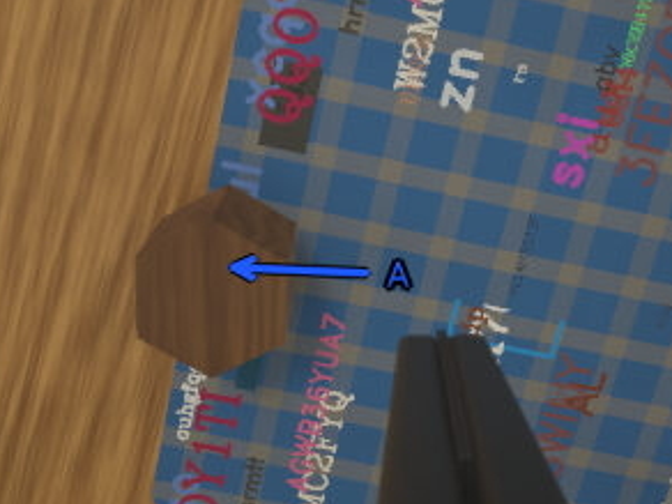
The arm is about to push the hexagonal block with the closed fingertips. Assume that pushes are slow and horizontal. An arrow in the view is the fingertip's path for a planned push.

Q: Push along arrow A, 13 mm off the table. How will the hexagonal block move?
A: It slides along with almost no turn.
